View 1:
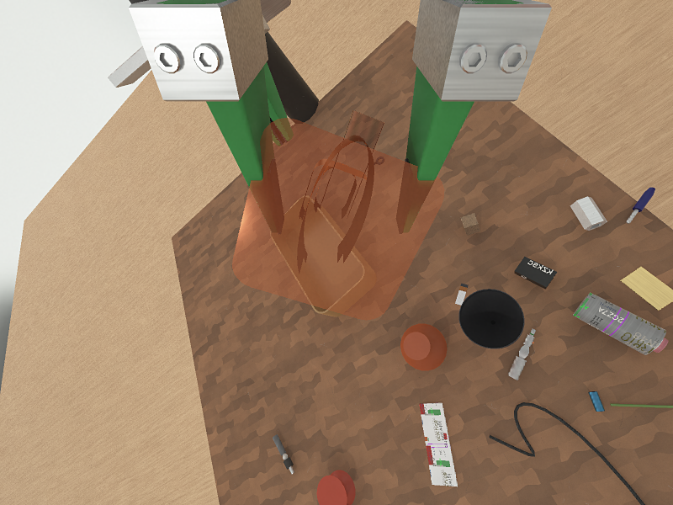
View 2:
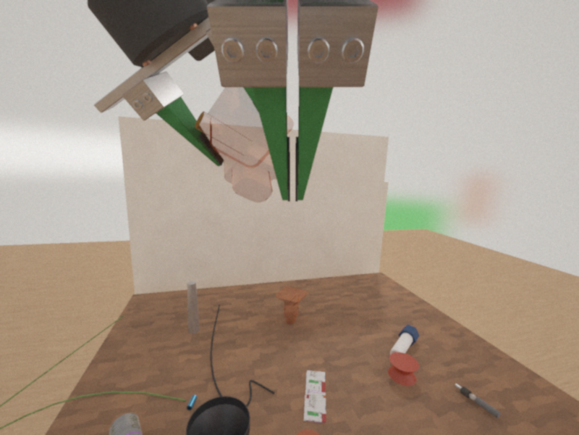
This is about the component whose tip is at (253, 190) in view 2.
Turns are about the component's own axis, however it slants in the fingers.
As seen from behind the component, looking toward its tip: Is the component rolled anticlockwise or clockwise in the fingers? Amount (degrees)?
clockwise, 20°

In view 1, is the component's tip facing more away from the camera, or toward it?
away

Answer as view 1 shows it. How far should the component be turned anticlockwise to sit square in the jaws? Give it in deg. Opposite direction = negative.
20

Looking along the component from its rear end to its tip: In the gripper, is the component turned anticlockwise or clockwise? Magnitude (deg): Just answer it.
clockwise, 20°
